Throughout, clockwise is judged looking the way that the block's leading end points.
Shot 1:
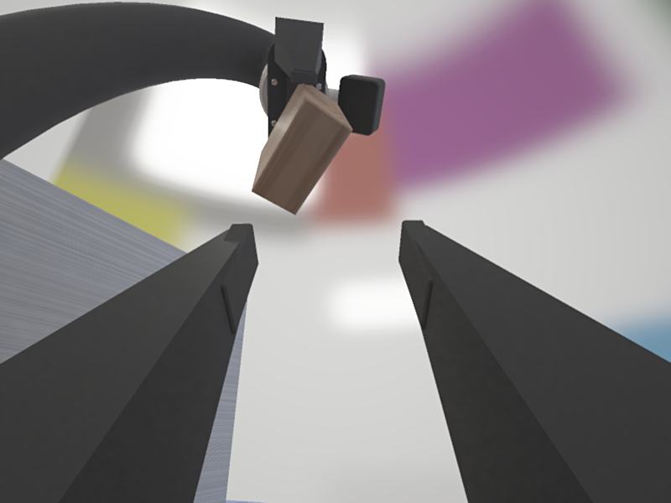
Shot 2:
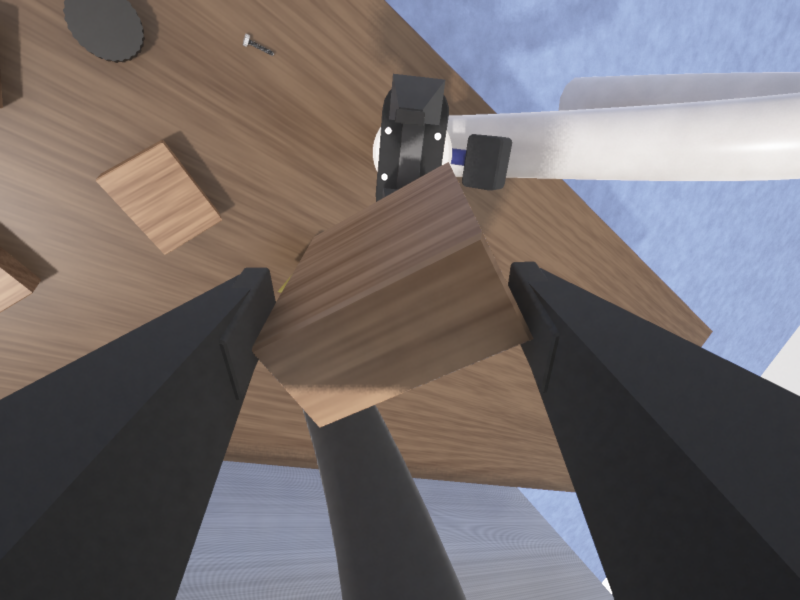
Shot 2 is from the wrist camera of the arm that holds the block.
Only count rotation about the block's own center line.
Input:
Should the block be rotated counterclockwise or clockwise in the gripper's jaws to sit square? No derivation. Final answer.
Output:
Clockwise

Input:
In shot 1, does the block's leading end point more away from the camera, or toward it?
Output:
Toward

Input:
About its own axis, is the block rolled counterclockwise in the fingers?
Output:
Yes

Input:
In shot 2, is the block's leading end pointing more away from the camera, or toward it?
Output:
Away
